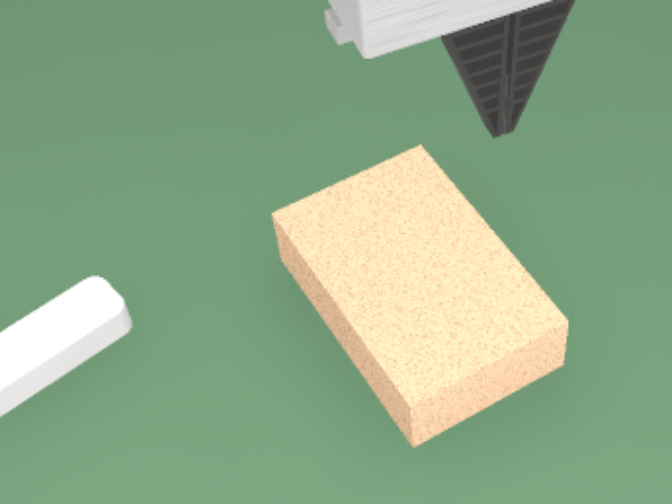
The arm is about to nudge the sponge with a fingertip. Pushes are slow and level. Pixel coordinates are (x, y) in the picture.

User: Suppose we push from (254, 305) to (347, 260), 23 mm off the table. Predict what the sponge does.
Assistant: It slides, and turns clockwise by about 15° (seen from above).
